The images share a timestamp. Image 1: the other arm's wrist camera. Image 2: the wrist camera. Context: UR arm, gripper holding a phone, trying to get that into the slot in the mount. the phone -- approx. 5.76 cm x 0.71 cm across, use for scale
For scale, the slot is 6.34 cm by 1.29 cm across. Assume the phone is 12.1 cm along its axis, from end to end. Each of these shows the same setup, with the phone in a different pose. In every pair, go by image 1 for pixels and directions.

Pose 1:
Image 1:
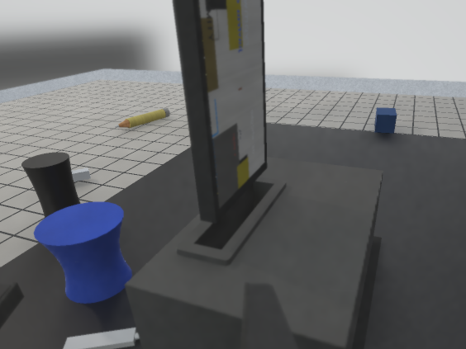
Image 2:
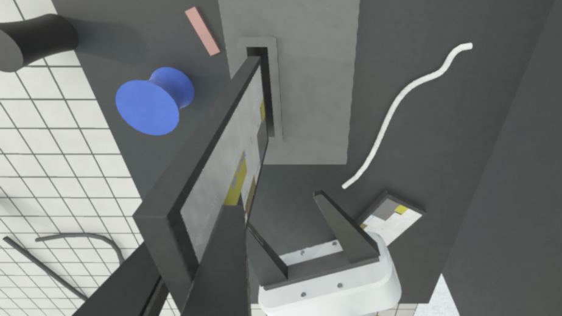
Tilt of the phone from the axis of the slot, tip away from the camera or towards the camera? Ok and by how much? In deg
0°
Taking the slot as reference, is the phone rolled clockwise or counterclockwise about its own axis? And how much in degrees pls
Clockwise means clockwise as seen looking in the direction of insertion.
0°
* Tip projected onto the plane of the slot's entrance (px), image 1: [239, 209]

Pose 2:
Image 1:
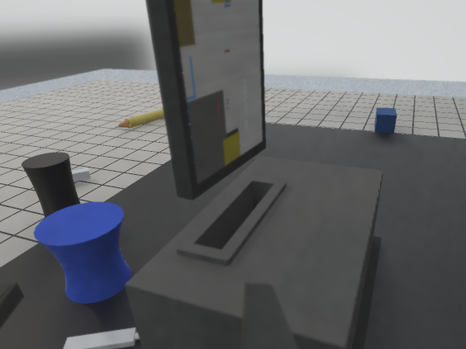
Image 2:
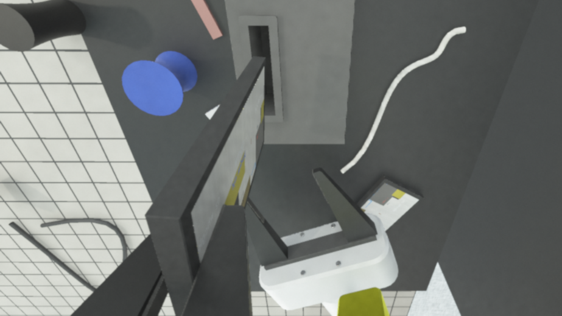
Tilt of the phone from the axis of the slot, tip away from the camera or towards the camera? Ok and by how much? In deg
0°
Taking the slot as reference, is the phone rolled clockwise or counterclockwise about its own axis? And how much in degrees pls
Clockwise, 6°
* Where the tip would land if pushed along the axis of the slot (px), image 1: [231, 219]

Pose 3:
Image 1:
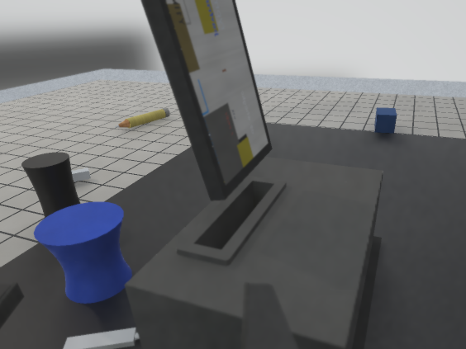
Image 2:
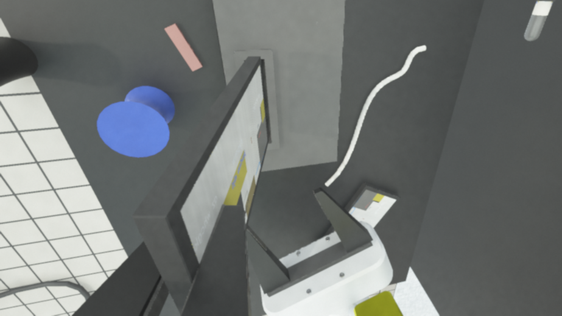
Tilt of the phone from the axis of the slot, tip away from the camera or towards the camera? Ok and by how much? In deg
Towards, 4°
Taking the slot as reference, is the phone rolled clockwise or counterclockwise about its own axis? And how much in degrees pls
0°
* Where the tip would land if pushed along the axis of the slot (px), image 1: [247, 201]

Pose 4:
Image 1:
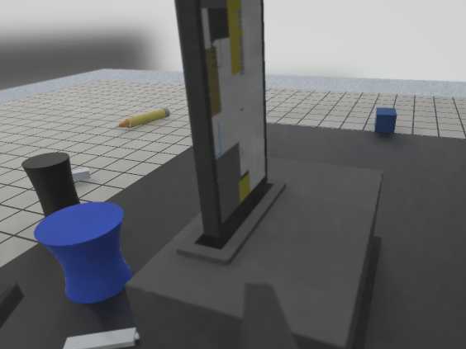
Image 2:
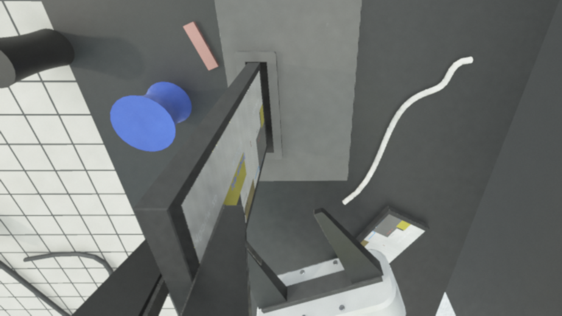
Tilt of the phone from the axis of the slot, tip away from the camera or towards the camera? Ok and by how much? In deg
0°
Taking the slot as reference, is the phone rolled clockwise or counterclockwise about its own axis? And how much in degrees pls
0°
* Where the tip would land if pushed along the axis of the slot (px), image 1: [240, 206]

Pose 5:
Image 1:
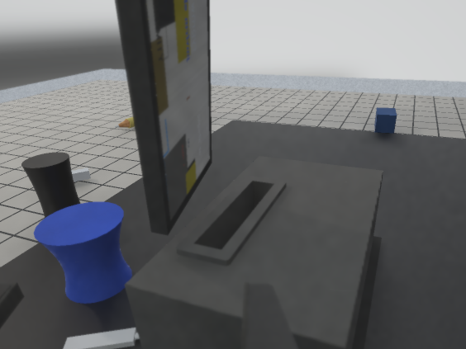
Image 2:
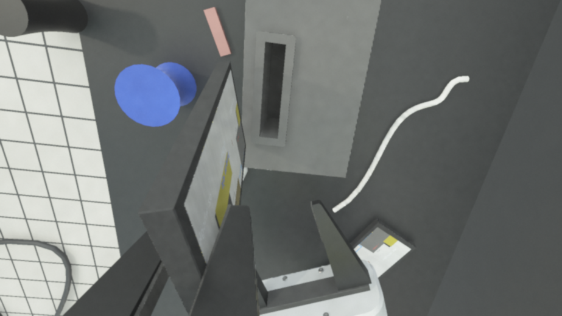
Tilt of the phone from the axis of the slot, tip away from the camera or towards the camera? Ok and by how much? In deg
Away, 10°
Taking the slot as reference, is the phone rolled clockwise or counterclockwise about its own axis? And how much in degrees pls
Counterclockwise, 10°
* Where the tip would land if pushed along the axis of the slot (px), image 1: [188, 211]

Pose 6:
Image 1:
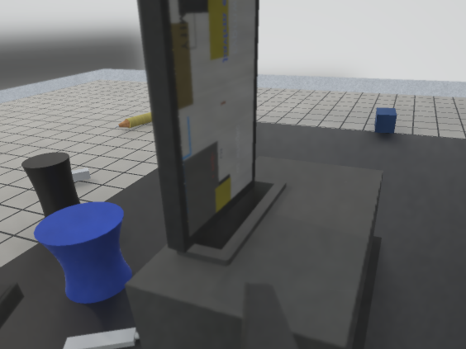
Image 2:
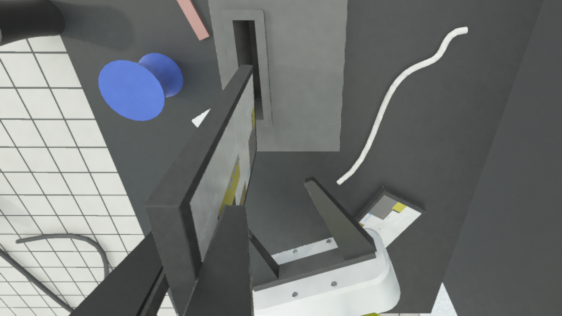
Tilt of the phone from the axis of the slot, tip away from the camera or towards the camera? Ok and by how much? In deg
Away, 2°
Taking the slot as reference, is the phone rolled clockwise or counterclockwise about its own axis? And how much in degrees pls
Clockwise, 3°
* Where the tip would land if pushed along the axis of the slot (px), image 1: [219, 231]
